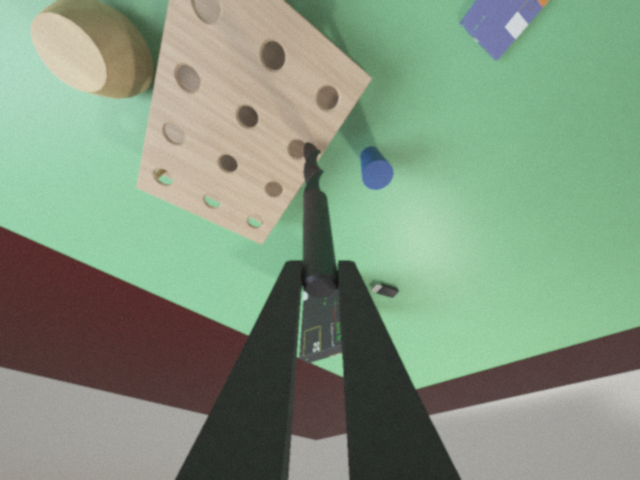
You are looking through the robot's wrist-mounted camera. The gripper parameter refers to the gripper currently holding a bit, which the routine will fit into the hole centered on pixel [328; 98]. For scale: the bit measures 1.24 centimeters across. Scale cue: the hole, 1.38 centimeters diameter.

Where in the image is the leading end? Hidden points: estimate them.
(312,148)
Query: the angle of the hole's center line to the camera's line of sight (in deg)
9.8 degrees
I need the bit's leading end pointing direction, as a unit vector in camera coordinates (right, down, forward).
[-0.05, -0.67, 0.74]
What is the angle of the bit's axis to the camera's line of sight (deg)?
20.2 degrees
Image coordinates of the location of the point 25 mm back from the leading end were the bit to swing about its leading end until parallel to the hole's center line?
(310,162)
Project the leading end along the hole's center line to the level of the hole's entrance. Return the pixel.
(312,146)
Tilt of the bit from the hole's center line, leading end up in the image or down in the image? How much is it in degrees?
Up, 1.1 degrees
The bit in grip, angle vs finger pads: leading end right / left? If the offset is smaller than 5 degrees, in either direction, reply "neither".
neither
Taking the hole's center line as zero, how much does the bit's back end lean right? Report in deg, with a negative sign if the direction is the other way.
3.1
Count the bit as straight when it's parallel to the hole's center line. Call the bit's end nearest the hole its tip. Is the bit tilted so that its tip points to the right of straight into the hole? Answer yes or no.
no
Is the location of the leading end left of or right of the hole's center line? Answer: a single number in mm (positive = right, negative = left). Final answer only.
-11.1
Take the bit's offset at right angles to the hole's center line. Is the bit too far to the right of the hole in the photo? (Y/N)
N
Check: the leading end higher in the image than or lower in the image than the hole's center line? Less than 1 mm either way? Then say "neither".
Lower
